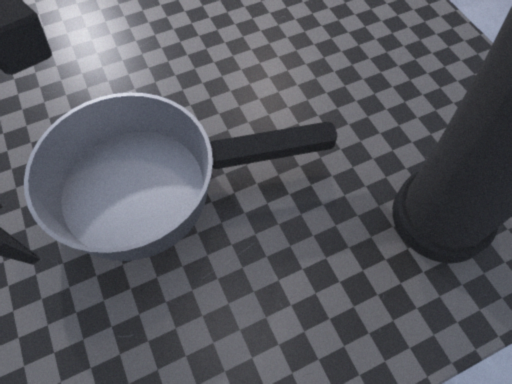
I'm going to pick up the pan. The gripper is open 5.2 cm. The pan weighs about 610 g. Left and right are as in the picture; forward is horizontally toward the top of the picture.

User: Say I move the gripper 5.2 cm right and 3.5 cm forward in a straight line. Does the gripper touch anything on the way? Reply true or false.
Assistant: false
